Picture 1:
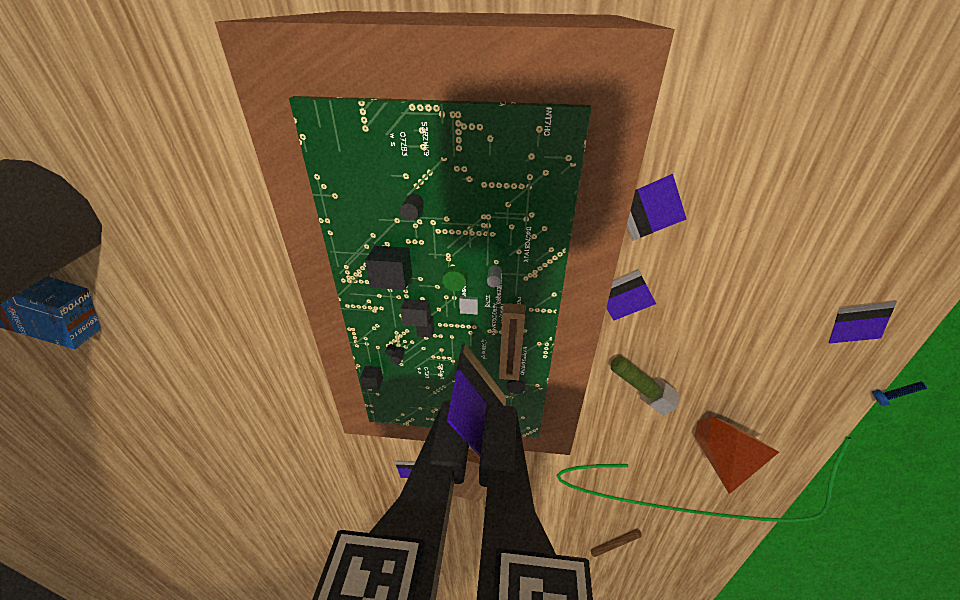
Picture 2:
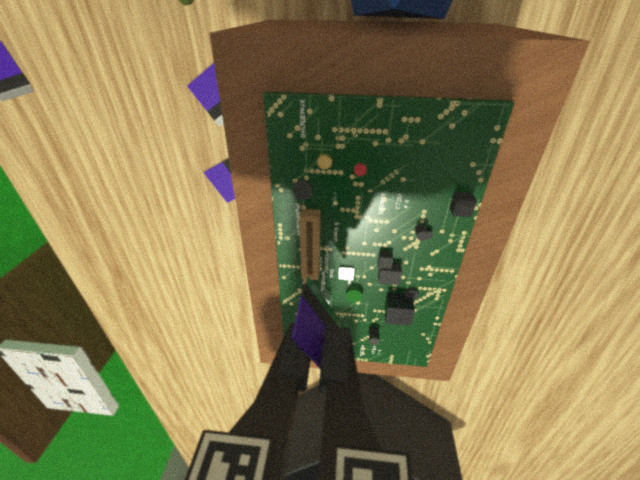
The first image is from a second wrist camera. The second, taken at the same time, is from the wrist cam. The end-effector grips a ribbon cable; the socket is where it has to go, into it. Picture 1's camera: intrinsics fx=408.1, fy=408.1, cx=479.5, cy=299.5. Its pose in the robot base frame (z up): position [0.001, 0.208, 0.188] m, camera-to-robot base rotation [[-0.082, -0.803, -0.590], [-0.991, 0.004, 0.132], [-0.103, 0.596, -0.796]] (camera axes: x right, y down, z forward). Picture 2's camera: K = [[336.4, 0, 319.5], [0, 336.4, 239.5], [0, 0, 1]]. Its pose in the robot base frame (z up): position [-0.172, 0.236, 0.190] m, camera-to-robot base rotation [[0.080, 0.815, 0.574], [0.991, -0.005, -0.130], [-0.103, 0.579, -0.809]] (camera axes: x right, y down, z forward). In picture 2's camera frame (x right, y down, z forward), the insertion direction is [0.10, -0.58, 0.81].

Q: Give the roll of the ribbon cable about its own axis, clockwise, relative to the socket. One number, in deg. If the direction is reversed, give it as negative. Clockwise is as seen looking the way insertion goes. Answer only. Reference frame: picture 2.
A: -30
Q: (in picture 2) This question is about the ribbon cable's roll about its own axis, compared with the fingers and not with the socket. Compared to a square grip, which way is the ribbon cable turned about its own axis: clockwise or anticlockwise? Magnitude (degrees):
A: anticlockwise, 30°
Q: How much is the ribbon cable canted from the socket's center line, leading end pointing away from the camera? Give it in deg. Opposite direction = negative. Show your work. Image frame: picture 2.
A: Leading end at (323, 299)
20 mm back along its center line: (317, 346)
If it were straight, that would be at (317, 346)
The difference has a component of 0.0 px nearer to the camera
At about 2.04 px/mm, that's 0.0 / 2.04 = 0.0 mm
Its rear end leans asin(0.0 / 20) = 0° that way
So: 0
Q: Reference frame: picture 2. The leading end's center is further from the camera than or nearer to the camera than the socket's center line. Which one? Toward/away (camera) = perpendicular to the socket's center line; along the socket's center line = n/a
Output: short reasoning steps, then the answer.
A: Picture 2: leading end at (323, 299), socket at (309, 250)
Picture 1: leading end at (484, 371), socket at (511, 348)
Let g be the gap along the axis, d the offset away from picture 2's camera, and s the offset to the right in picture 2
s ≈ 8.1 mm
In picture 2 it looks 16.1 mm out along the axis: 0.62 g + 0.79 d - 0.04 s = 16.1
In picture 1 it looks 7.2 mm out along the axis: 0.69 g - 0.72 d - 0.1 s = 7.2
Solving: g = 18.3 mm, d = 6.4 mm
So: further
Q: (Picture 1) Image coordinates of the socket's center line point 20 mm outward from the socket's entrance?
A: (508, 395)
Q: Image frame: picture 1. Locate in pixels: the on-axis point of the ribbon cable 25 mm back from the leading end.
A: (475, 447)
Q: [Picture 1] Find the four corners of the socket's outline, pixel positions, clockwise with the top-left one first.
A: (510, 319), (516, 319), (512, 375), (506, 374)
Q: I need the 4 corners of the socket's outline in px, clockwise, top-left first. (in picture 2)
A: (306, 222), (312, 222), (312, 275), (307, 274)
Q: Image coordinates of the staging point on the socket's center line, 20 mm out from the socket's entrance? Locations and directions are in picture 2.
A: (302, 285)
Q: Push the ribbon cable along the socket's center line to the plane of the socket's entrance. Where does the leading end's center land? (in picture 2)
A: (327, 266)
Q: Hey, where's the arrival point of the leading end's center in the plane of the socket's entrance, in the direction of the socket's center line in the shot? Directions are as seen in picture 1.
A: (490, 330)
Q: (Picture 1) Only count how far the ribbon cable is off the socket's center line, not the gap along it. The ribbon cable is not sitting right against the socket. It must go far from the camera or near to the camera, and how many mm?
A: Far from the camera, by 7.2 mm.
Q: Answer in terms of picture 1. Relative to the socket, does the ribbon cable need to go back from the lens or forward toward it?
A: Back from the lens, 7.2 mm.
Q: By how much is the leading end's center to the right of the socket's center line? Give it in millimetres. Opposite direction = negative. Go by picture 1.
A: -7.5
